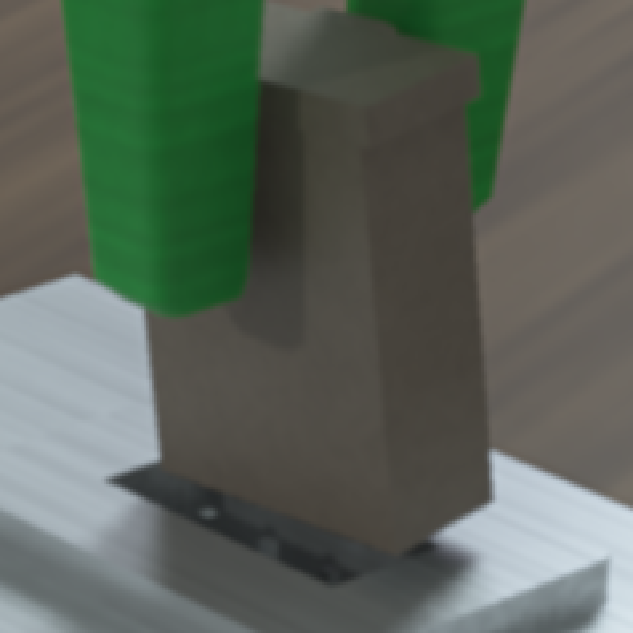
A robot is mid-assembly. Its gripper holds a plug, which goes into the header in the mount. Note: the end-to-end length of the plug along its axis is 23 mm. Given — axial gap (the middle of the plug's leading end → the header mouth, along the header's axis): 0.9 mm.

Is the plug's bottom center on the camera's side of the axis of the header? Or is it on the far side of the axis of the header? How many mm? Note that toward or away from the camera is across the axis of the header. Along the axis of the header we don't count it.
far side, 1 mm
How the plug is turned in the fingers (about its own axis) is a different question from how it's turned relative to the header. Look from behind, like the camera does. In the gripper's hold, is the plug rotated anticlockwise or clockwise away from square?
It's rotated anticlockwise by 2 degrees.
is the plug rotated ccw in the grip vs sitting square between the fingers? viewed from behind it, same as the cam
yes
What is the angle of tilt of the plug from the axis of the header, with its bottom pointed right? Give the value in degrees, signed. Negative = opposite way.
6
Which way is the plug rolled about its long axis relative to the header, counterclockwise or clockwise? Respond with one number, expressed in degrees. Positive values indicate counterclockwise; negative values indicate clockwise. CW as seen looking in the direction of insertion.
2
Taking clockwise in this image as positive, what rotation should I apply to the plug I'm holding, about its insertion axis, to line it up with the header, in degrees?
+2°
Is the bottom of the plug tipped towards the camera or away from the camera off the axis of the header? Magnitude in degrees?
away, 2°
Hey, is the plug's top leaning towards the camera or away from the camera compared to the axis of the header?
towards
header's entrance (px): (269, 512)
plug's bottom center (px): (325, 490)
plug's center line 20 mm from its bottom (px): (289, 101)
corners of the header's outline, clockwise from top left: (101, 479), (209, 441), (441, 545), (332, 587)
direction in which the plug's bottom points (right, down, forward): [0.14, 0.88, 0.45]
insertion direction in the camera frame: [0.02, 0.90, 0.43]
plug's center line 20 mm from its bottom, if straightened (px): (338, 93)
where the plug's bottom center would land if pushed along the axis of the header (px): (324, 507)
